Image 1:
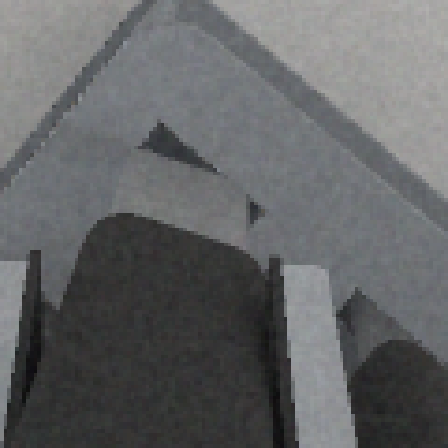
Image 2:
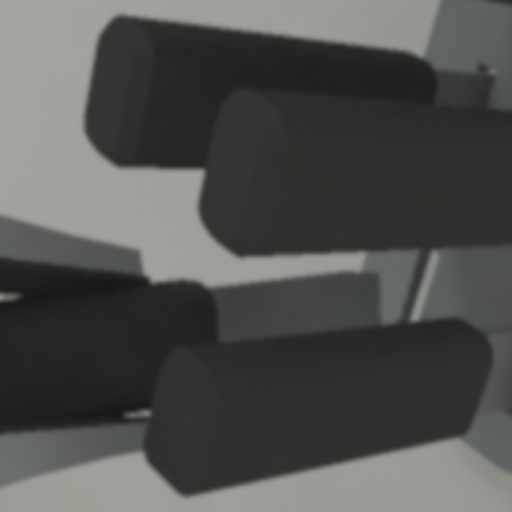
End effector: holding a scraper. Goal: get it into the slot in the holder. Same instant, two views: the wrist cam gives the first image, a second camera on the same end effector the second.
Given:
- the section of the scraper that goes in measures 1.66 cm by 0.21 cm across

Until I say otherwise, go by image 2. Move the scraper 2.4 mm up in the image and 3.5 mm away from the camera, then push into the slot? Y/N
No. That move goes the wrong way. Swing the scraper's tail end 2° up in the image, pivoting on its leading end. Turn it 23° clockwise, as seen from its tail end. Shift the scraper 2.4 mm up in the image and 3.5 mm towards the camera. Then guide it straight in.
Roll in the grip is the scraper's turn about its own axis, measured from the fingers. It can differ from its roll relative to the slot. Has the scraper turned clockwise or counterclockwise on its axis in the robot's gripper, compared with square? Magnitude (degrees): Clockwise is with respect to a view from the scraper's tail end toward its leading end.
clockwise, 15°
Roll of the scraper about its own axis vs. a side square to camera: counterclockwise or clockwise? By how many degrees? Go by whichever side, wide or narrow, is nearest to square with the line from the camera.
clockwise, 10°
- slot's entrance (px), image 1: [201, 180]
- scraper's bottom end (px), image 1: [188, 168]
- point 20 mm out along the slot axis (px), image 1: [201, 235]
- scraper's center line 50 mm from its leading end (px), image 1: [163, 324]
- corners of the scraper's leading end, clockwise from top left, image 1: [139, 148], [239, 181], [237, 188], [136, 156]
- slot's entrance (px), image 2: [416, 294]
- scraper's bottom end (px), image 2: [379, 310]
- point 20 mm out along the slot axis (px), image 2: [339, 300]
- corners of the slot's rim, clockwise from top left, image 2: [422, 244], [438, 254], [409, 342], [394, 331]
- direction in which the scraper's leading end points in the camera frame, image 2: [0.71, -0.14, 0.69]
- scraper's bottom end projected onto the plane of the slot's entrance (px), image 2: [404, 307]
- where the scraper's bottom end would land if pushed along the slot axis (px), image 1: [188, 152]
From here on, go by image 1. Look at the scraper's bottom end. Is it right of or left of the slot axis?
left
